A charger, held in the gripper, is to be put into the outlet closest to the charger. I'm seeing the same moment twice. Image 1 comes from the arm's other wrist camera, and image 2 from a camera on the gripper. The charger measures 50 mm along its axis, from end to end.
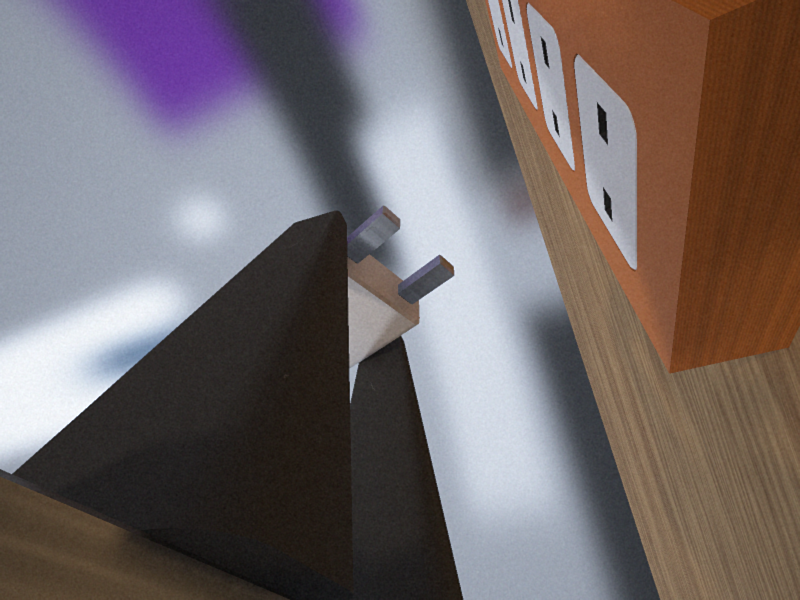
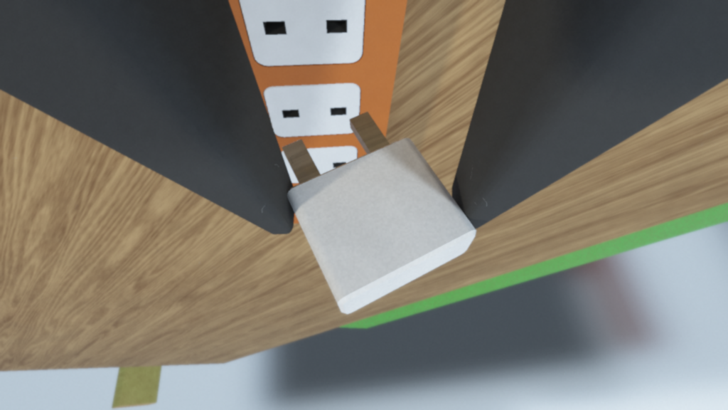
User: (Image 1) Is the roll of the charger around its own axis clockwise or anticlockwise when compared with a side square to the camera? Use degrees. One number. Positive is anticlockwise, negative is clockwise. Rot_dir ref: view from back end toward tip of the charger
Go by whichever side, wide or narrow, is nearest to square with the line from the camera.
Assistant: -29
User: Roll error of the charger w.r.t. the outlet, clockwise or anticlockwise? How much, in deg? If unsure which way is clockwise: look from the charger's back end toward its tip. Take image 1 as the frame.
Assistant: 5° anticlockwise
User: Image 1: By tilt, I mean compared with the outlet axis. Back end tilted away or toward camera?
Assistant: away
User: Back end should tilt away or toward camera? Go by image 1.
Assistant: toward
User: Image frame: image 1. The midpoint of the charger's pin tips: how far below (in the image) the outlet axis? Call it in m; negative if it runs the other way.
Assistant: +0.002
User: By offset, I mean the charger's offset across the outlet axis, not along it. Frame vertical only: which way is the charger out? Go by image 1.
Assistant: Toward the bottom
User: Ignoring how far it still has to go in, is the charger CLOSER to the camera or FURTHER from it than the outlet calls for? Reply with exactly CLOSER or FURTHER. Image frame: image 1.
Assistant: FURTHER
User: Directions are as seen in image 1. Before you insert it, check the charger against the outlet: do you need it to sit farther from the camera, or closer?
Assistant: Closer
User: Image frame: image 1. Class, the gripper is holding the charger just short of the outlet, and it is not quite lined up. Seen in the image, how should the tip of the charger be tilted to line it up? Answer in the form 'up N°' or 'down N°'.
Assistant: down 17°
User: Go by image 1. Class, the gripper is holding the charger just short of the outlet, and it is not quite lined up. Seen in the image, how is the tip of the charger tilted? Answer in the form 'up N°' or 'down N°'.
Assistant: up 17°
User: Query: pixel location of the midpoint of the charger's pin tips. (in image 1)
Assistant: (421, 241)
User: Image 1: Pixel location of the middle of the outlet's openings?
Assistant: (605, 167)
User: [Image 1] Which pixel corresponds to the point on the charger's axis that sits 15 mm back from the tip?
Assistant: (383, 271)
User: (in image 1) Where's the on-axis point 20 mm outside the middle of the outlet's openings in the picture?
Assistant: (517, 199)
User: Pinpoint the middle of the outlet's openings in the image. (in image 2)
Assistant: (306, 27)
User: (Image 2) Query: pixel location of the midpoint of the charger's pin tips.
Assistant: (326, 132)
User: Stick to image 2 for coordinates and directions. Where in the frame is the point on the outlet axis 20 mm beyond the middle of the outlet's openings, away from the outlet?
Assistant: (308, 66)
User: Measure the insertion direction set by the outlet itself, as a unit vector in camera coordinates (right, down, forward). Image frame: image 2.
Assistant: [-0.11, -0.88, 0.47]
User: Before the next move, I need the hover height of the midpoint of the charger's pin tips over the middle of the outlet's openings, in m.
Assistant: 0.046
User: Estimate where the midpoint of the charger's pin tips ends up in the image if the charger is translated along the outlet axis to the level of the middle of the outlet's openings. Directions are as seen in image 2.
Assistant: (318, 32)
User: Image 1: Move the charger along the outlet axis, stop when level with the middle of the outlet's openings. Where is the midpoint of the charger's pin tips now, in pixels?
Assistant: (602, 176)
